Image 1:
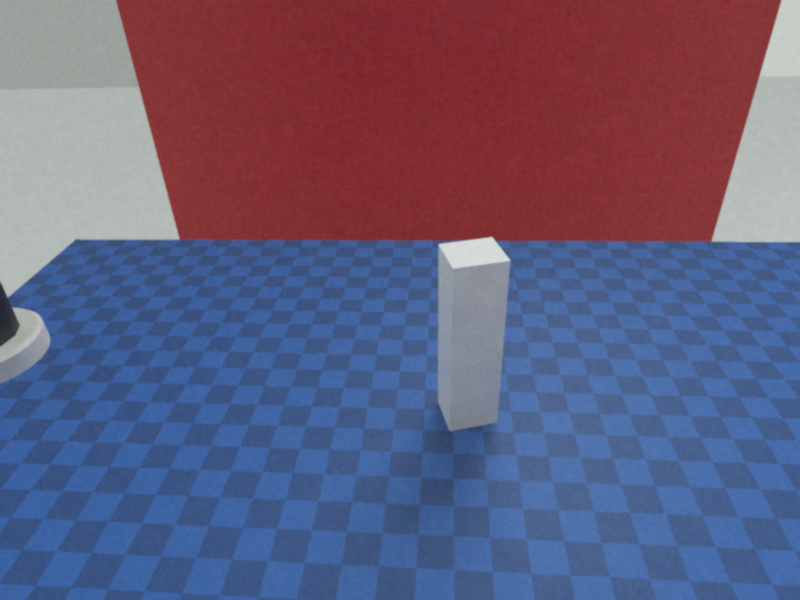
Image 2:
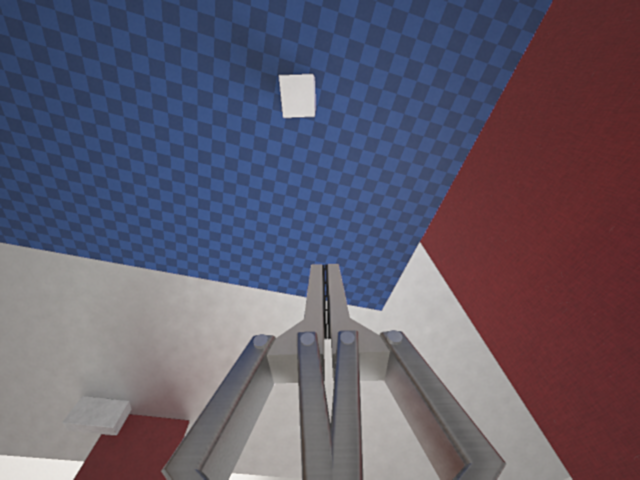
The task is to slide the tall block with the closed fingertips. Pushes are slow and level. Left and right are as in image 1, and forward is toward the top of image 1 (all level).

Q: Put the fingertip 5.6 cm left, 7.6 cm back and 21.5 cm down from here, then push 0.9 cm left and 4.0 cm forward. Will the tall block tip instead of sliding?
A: Yes
